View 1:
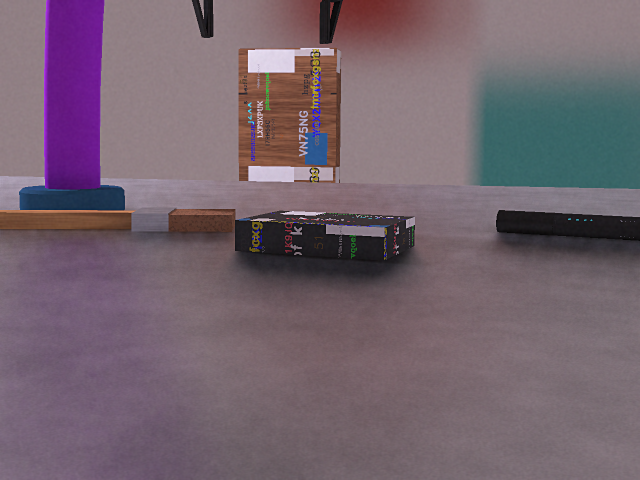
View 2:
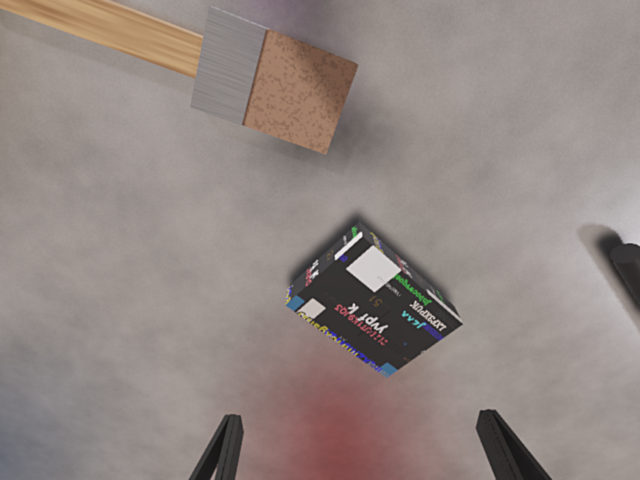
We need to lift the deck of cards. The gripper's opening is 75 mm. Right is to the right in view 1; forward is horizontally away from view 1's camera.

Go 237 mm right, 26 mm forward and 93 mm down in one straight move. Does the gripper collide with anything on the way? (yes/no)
no
